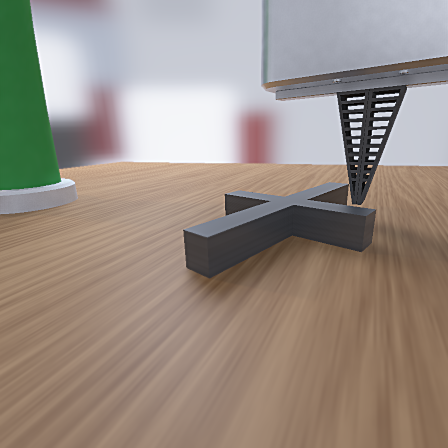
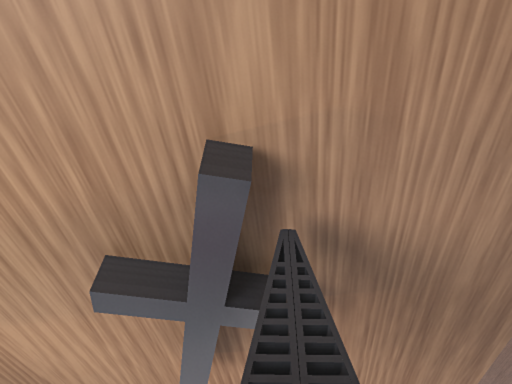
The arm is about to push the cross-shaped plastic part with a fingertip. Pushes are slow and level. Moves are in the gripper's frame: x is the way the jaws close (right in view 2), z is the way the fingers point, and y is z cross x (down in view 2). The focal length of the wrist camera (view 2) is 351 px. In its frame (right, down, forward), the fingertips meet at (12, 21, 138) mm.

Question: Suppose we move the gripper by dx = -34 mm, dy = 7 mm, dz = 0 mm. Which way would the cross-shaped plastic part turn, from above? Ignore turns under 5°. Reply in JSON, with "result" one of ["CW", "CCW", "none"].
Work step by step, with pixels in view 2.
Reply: The push goes from (286, 244) to (202, 255).
In view 2, it goes mostly left.
The center of mass is at (206, 295). Projected to the push's height, it's at (205, 302).
The push's line passes above the center of mass.
Pushing left, above the center of mass, turns it counterclockwise.
Answer: {"result": "CCW"}

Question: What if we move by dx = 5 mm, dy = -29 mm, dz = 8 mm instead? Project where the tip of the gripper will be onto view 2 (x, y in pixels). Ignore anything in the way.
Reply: (303, 173)

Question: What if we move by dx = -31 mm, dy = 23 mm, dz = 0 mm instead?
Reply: (213, 278)
